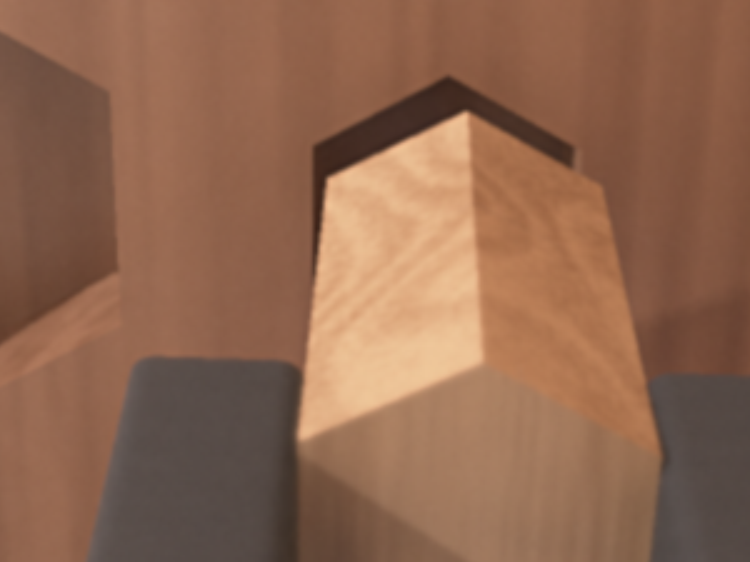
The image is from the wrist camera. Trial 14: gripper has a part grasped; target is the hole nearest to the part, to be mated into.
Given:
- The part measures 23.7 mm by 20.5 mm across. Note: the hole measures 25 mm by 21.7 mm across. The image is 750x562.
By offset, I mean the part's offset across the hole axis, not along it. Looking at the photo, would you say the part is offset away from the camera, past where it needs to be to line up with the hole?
No
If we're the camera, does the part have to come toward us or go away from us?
away from us
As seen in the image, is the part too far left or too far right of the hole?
Too far right
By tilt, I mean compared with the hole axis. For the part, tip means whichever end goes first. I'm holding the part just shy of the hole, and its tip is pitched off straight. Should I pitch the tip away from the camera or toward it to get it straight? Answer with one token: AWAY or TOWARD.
AWAY
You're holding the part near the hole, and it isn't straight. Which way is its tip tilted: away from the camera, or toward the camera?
toward
